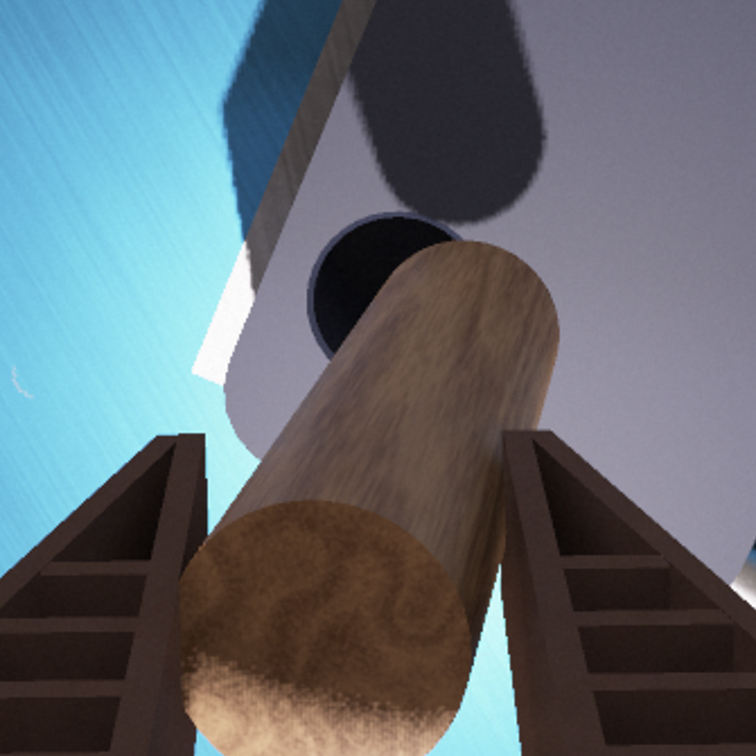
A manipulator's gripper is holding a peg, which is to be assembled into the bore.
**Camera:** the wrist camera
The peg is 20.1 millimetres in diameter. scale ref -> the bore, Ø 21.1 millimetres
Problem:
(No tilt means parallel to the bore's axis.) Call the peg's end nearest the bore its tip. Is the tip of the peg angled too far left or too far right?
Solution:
Too far right

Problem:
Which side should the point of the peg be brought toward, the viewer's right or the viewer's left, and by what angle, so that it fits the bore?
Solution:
The viewer's left, 5.7°

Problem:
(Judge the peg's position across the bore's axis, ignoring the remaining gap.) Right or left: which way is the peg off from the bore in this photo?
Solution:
It's off to the right.

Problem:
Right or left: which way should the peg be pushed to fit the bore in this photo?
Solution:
It should be pushed to the left.

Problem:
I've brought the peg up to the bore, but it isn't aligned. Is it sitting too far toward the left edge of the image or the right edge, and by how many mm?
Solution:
The right edge, 8.1 mm

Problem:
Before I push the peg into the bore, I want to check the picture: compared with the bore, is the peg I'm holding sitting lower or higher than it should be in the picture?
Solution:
higher

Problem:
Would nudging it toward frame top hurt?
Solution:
Yes

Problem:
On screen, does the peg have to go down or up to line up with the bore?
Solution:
Down
